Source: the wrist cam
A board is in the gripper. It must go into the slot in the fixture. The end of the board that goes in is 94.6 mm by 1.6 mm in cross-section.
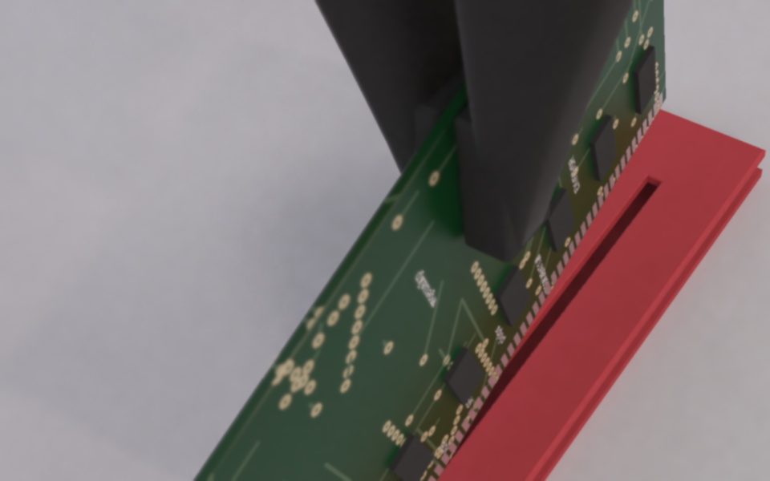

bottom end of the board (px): (529, 318)
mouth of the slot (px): (499, 380)
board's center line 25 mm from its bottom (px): (503, 249)
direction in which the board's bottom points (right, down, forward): [0.28, 0.46, 0.84]
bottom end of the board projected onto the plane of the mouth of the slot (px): (532, 332)
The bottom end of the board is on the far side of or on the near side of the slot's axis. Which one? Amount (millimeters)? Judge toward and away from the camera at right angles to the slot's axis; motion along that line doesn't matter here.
7.1 mm to the far side
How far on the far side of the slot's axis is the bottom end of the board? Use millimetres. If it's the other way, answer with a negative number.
7.1
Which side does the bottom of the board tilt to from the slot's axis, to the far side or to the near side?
far side
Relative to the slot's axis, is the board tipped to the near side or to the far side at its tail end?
near side
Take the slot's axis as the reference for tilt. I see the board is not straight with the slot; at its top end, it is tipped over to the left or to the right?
It is tipped to the left.
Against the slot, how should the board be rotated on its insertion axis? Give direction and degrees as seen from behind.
Clockwise 4°
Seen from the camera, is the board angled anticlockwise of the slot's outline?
Yes
